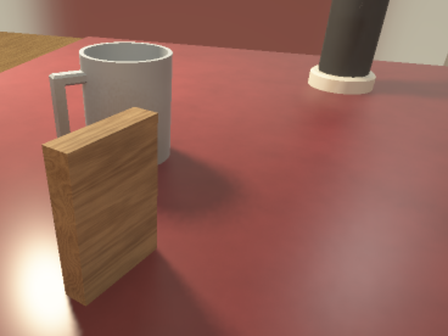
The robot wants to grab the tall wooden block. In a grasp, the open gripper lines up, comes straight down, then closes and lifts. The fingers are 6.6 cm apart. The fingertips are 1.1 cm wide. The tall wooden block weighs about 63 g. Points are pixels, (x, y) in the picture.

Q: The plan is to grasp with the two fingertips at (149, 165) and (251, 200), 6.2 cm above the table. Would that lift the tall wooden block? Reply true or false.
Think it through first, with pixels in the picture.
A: Way in: a finger hits the tall wooden block at (154, 112).
Answer: false
